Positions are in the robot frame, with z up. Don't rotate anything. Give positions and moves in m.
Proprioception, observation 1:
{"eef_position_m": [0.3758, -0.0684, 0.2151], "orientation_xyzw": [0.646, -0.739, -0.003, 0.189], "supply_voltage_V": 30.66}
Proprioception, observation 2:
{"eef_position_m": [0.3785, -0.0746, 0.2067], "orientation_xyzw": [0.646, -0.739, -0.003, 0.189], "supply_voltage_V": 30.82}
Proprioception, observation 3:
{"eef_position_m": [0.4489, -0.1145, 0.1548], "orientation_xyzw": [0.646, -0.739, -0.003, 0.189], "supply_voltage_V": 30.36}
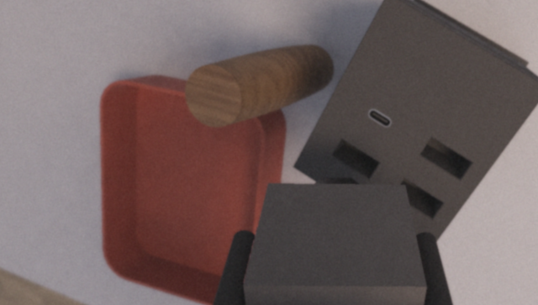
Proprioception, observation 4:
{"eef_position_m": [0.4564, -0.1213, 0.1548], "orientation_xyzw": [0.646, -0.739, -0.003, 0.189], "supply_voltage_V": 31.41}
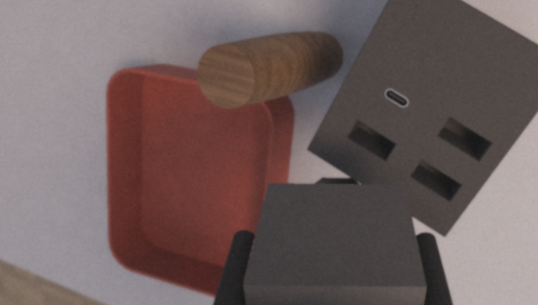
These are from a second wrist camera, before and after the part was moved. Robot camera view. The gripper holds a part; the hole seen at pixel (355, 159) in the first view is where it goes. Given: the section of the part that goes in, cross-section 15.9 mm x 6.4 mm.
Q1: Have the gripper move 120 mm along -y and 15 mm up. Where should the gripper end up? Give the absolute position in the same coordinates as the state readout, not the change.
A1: [0.4564, -0.2413, 0.1698]
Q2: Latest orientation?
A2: [0.646, -0.739, -0.003, 0.189]
